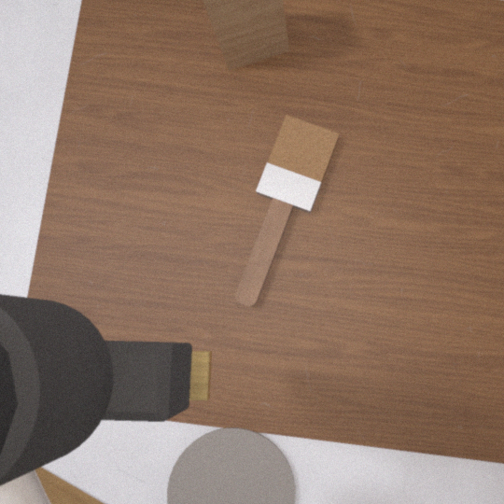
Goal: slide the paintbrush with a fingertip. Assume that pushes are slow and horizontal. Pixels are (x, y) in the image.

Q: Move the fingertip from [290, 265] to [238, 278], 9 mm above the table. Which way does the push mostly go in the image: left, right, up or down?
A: left

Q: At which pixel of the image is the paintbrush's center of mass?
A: [285, 196]

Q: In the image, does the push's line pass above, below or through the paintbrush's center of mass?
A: Below it

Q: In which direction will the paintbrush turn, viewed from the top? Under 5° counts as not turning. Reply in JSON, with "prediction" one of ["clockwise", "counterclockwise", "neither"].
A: {"prediction": "clockwise"}
